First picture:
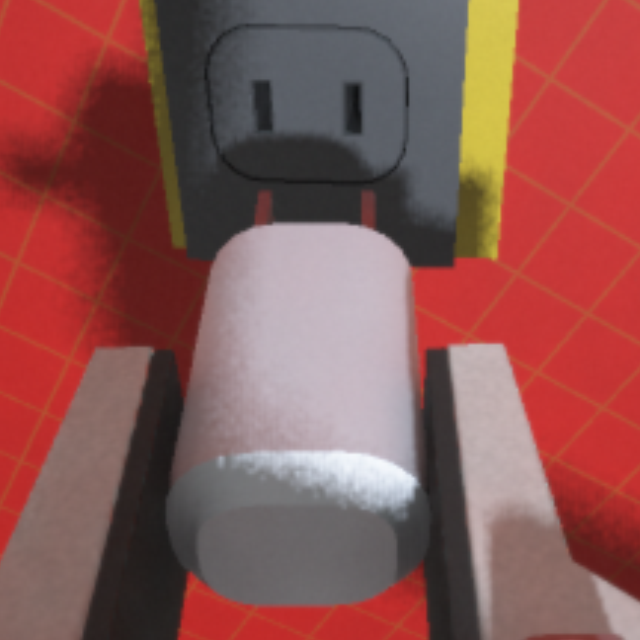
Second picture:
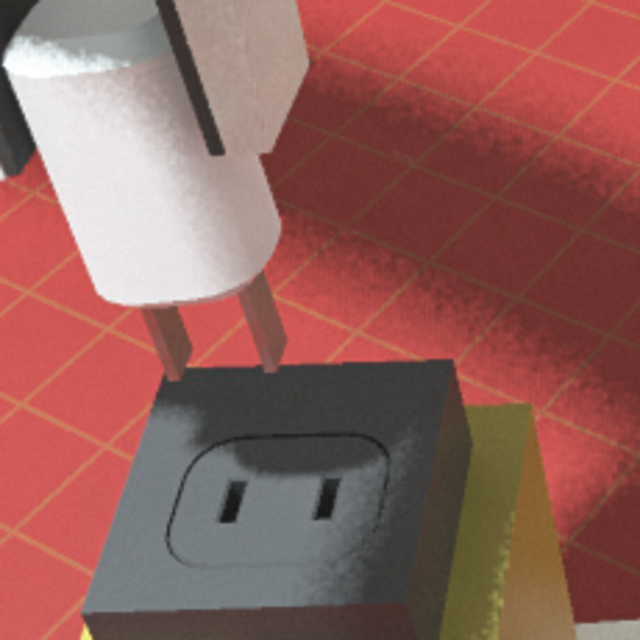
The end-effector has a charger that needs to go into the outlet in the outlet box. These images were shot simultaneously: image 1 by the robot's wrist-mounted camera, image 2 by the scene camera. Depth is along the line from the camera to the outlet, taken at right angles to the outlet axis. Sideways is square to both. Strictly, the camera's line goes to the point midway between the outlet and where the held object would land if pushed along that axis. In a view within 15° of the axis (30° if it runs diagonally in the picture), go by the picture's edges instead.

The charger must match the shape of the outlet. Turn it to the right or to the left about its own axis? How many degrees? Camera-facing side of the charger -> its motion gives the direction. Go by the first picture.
0°
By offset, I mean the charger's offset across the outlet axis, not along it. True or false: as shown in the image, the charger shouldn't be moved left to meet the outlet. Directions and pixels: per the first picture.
False
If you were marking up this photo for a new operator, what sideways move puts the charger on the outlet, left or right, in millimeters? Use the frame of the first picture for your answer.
Left, 5.4 mm
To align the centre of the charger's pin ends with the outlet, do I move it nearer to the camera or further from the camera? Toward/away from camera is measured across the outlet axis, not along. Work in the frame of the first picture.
Nearer
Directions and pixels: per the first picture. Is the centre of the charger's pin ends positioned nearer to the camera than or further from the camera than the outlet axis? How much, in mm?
Further, 4.7 mm
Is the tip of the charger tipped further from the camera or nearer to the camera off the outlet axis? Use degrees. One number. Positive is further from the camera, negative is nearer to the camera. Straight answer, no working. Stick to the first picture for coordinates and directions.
-5
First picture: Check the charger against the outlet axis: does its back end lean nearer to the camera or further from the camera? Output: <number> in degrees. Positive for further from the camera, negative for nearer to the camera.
+5
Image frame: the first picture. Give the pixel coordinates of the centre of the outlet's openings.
[307, 108]
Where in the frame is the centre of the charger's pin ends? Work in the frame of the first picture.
[317, 211]
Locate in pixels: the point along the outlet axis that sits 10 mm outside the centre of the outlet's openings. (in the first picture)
[297, 134]
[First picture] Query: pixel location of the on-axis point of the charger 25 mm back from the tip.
[310, 337]
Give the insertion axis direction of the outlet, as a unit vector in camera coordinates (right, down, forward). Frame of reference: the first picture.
[0.06, -0.57, 0.82]
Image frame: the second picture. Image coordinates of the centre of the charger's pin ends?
[229, 363]
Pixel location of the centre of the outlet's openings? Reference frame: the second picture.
[279, 498]
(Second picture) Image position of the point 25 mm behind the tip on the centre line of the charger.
[172, 207]
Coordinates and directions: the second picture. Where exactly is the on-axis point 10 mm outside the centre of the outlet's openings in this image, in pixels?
[263, 449]
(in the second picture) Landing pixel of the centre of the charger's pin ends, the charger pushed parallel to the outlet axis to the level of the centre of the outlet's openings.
[263, 463]
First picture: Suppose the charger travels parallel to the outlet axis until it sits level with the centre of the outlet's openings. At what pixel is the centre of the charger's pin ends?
[334, 151]
